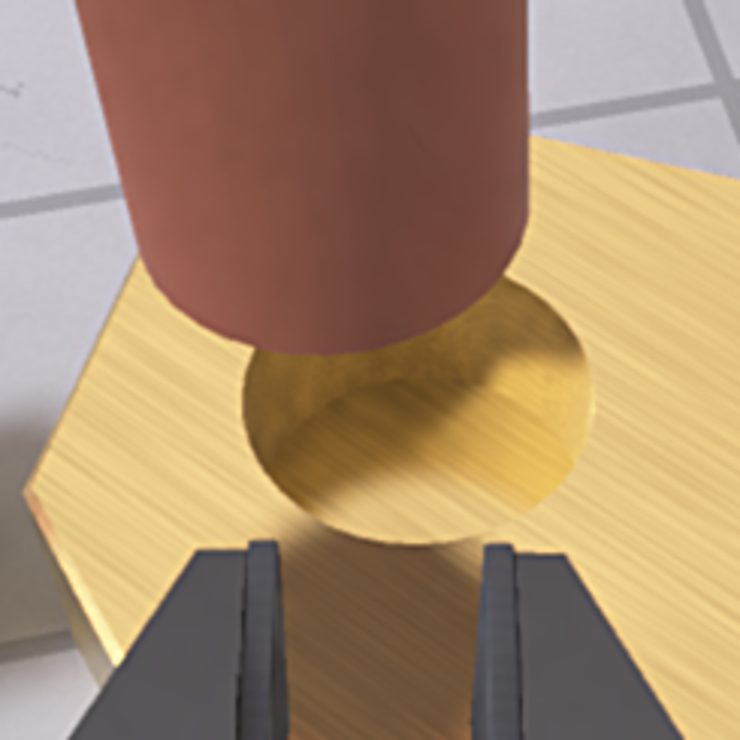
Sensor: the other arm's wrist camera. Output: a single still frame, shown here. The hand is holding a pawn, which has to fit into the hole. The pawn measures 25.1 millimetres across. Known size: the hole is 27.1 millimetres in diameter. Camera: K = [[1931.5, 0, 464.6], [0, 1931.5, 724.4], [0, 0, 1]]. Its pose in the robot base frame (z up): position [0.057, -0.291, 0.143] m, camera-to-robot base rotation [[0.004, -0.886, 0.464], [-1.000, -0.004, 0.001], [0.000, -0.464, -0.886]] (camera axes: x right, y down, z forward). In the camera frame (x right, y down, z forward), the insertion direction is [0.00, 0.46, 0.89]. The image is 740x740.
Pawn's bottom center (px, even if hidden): [332, 210]
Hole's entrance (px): [418, 394]
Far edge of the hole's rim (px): [408, 258]
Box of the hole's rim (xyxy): [241, 257, 594, 543]
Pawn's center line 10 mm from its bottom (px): [315, 84]
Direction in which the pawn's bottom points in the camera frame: [0.04, 0.51, 0.86]
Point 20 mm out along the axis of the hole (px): [411, 211]
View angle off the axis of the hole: 37.4 degrees
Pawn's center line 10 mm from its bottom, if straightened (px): [322, 90]
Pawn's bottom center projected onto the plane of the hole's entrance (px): [353, 451]
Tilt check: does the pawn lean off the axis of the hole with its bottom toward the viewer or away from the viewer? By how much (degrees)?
3.1 degrees toward
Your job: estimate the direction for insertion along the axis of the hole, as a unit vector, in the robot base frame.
[0.00, 0.00, -1.00]
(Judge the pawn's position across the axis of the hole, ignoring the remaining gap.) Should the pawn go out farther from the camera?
Yes
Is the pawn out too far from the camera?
No
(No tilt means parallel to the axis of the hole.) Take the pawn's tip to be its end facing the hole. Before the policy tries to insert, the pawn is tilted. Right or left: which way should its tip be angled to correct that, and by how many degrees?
Left, 2.1 degrees
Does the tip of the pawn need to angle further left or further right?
Further left
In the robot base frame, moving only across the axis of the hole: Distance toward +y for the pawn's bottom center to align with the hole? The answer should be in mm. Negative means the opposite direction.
-5
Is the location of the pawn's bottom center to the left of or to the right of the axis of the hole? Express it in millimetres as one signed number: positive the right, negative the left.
-5
